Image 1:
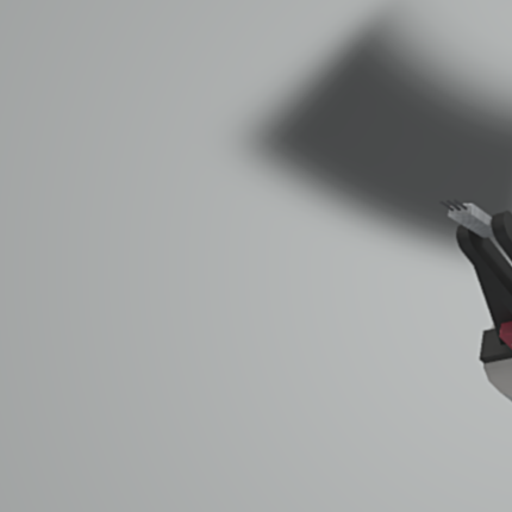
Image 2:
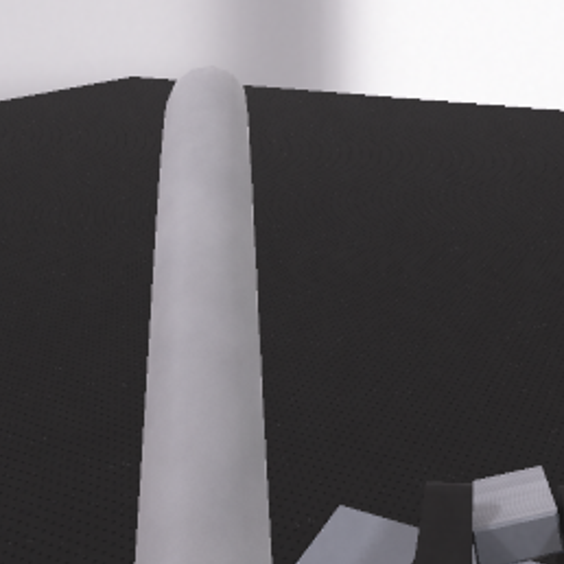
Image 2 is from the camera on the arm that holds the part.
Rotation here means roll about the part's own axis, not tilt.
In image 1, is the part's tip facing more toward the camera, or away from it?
Toward

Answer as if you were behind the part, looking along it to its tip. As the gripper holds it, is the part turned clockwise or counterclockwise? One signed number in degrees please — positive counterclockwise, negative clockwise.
+12
